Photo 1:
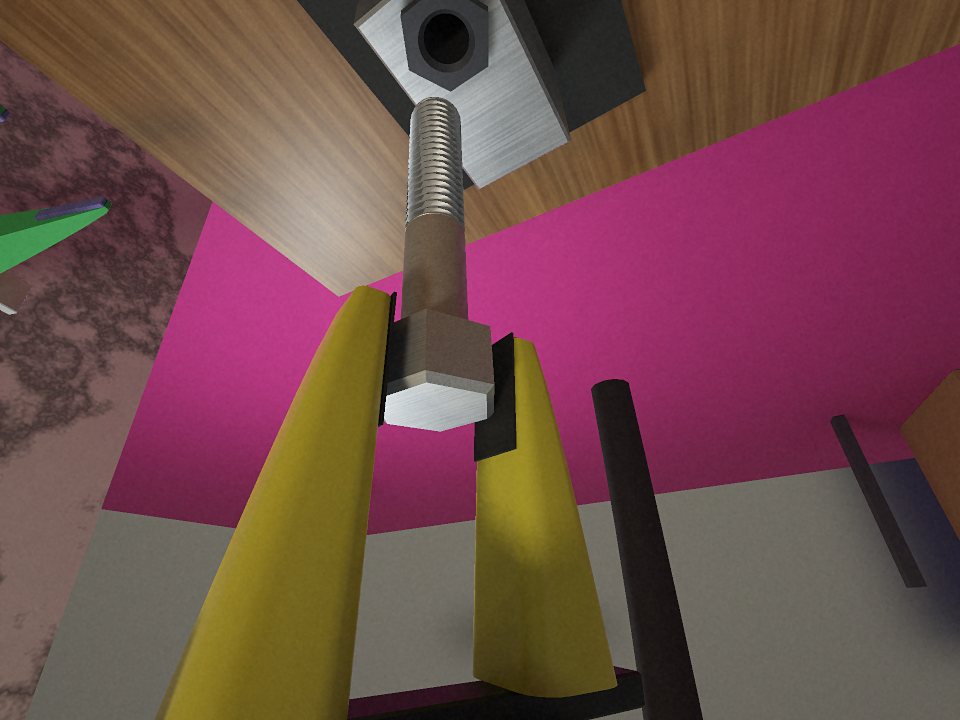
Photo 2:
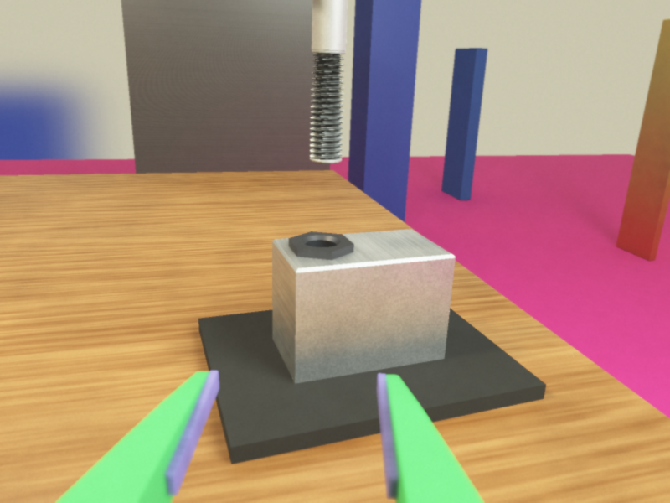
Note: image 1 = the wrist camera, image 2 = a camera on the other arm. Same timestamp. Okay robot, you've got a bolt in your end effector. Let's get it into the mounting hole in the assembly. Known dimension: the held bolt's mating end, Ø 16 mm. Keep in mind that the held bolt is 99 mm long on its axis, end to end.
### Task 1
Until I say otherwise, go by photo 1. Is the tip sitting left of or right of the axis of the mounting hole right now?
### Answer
left
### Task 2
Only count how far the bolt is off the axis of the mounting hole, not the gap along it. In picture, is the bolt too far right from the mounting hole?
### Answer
No
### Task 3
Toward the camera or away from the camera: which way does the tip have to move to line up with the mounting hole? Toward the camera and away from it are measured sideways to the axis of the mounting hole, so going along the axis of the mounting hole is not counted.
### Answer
toward
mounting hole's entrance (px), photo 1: (446, 42)
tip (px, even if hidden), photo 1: (436, 120)
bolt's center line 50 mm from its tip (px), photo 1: (435, 236)
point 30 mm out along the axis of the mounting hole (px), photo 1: (447, 90)
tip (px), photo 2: (325, 160)
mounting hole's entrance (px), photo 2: (321, 241)
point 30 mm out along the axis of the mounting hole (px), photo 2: (322, 183)
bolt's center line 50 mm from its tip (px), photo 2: (328, 50)
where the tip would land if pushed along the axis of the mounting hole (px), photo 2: (323, 243)
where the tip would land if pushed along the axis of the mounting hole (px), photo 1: (436, 49)
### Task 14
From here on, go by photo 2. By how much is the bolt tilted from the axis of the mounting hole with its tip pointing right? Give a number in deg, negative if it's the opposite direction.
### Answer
0
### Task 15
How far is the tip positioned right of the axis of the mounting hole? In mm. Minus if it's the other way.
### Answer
1
